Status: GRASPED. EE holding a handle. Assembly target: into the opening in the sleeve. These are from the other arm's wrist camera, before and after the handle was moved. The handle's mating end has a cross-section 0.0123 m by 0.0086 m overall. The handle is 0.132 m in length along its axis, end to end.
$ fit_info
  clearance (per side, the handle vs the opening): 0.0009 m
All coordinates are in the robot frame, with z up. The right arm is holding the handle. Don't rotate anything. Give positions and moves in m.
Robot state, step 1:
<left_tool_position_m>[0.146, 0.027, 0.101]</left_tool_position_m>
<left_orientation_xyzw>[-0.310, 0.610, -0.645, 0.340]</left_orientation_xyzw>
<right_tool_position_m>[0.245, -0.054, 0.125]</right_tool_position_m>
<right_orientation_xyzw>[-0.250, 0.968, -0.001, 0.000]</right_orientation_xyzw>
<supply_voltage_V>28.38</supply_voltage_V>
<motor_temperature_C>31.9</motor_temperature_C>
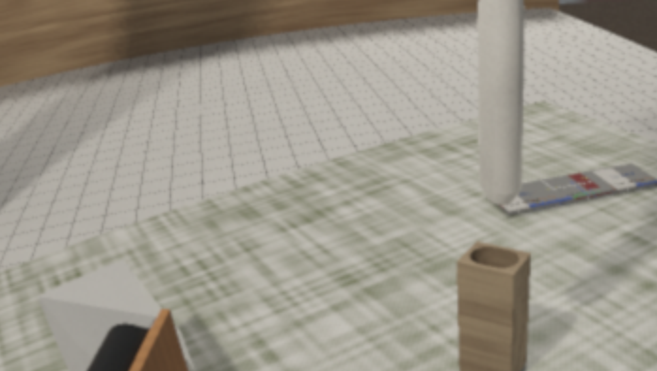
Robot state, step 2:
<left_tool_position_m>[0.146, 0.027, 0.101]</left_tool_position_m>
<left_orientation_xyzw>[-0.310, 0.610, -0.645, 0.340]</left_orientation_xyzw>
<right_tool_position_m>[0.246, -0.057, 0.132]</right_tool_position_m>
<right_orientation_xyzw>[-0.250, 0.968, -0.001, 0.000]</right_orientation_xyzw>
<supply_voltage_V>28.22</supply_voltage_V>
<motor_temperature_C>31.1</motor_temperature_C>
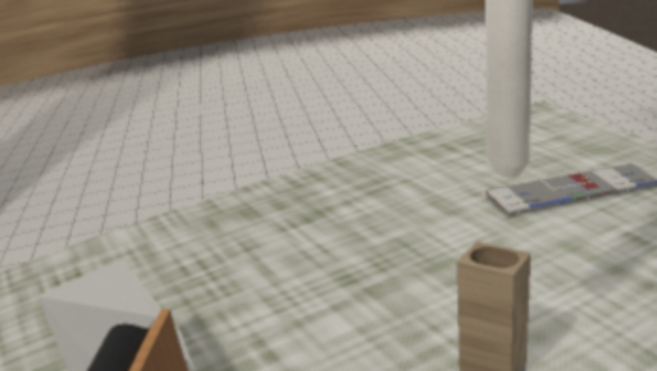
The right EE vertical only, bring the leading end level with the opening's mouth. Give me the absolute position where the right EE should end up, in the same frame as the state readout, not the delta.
[0.246, -0.057, 0.107]
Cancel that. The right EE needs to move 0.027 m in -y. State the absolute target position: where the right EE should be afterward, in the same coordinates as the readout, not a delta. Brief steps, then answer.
Now at [0.246, -0.057, 0.132]
Move by [0.000, -0.027, 0.000]
x: 0.246 + 0.000 = 0.246
y: -0.057 - 0.027 = -0.084
z: 0.132 + 0.000 = 0.132
Final answer: [0.246, -0.084, 0.132]
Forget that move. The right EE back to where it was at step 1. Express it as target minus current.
[-0.001, 0.003, -0.007]
